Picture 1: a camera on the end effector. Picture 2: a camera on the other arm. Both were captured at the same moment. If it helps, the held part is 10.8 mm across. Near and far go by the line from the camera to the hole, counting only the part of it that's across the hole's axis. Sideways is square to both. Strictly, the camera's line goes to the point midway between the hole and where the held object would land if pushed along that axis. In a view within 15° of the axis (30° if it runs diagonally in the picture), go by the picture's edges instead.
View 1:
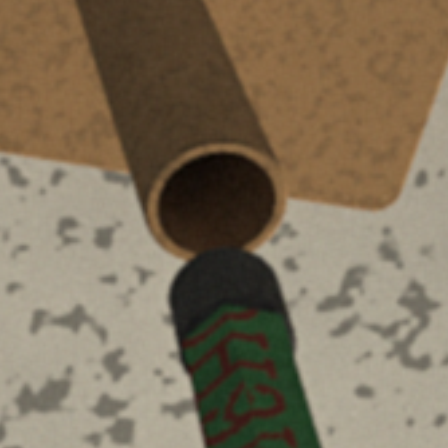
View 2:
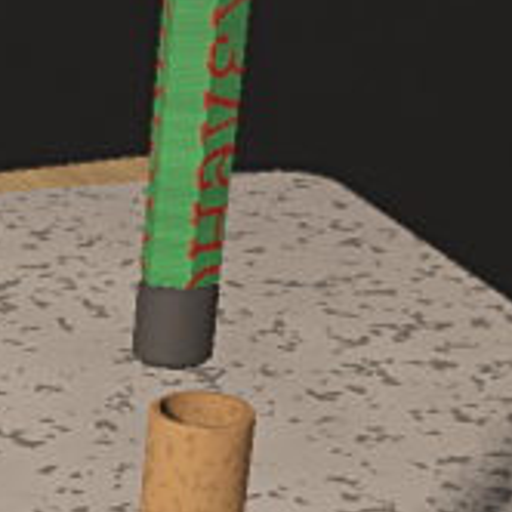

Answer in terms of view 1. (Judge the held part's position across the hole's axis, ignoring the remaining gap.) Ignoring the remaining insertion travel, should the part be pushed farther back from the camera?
No.
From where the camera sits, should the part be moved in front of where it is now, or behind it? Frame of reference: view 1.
in front
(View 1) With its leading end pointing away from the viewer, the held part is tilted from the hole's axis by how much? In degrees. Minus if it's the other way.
3
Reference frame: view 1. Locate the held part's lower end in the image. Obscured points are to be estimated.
(222, 290)
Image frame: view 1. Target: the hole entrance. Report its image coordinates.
(216, 204)
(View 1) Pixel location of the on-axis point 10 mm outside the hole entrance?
(236, 255)
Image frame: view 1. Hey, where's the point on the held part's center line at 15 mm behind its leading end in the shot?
(244, 373)
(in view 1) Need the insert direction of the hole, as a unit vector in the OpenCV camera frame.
[-0.06, -0.47, 0.88]
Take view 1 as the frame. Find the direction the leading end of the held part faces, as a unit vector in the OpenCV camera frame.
[0.00, -0.45, 0.89]
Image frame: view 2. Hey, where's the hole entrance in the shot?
(202, 409)
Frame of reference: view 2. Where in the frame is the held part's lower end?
(171, 359)
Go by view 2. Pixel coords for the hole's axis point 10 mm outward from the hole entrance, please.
(210, 341)
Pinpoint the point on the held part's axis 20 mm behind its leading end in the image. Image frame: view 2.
(185, 214)
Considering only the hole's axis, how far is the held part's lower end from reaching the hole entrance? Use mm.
7.8 mm
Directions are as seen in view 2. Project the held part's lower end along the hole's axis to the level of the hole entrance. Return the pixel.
(166, 412)
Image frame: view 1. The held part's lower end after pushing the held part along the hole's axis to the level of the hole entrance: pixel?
(208, 250)
